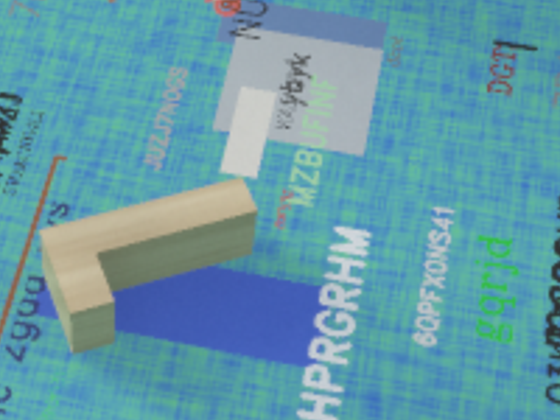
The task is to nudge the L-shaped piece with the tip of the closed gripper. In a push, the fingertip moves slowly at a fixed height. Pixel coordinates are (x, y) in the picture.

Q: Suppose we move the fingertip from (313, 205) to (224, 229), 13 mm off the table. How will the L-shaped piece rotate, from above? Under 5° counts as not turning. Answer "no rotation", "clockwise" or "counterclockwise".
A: no rotation

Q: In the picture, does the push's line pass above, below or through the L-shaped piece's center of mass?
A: Through it

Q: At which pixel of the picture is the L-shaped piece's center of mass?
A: (134, 255)

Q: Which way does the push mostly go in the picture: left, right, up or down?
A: left
